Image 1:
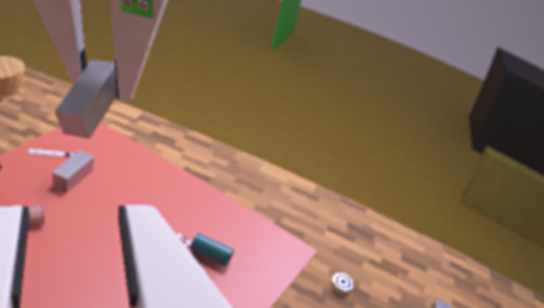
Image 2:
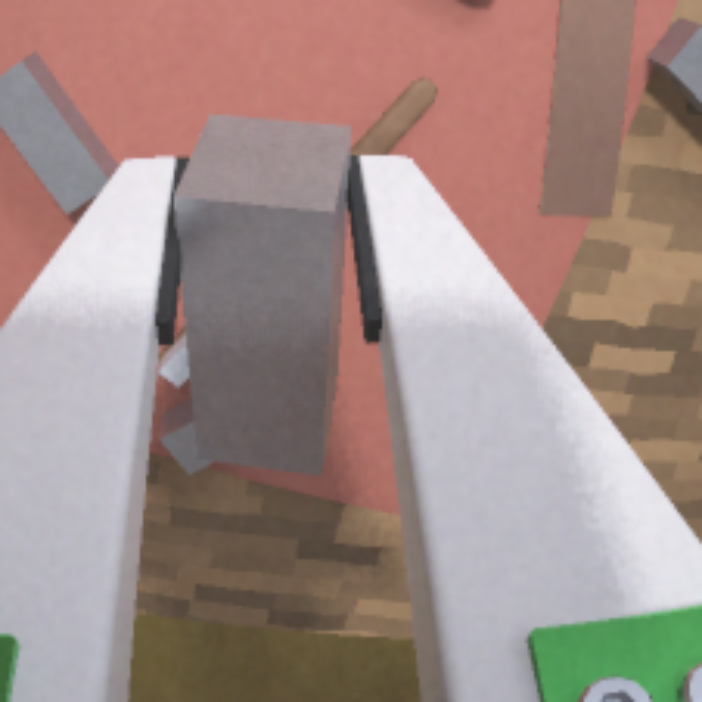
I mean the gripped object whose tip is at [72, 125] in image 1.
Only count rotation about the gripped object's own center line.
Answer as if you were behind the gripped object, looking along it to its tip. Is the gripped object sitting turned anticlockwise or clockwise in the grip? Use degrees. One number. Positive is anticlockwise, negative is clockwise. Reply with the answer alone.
-10

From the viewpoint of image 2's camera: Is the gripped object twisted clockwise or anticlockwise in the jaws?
clockwise

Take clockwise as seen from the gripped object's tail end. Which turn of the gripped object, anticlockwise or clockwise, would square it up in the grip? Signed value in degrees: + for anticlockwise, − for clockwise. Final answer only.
10

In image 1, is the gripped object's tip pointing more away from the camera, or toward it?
toward

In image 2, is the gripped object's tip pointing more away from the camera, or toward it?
away
